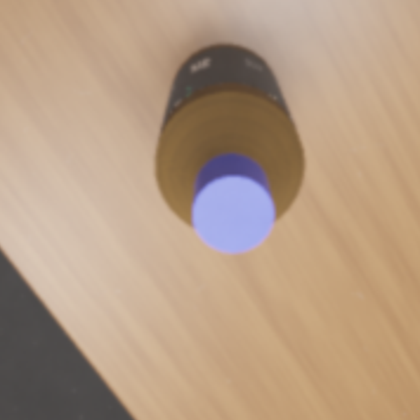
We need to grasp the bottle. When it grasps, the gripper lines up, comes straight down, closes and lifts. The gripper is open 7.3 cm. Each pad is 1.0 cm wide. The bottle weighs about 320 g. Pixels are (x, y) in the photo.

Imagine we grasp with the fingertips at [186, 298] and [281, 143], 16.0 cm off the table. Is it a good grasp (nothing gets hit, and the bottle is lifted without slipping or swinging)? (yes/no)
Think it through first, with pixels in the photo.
Way in: clear.
The fingers overlap it by 2.4 cm from their tips.
Width at the pads: 2.9 cm
Once gripped, the pads press on it head-on.
Weight: about 320 g
Center of mass: [227, 133], 0.7 cm horizontally from the middle of where it's gripped
The pads can hold that.
Answer: yes
